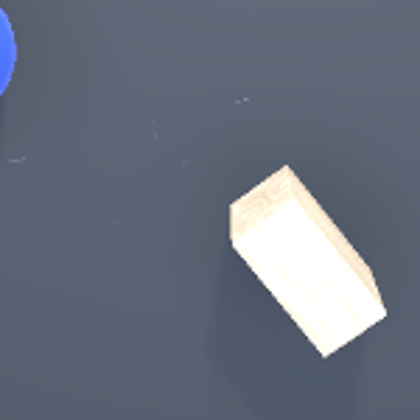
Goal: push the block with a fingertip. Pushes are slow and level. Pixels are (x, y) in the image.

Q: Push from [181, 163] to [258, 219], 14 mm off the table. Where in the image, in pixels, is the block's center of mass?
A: [305, 257]

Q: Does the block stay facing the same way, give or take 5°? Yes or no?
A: Yes
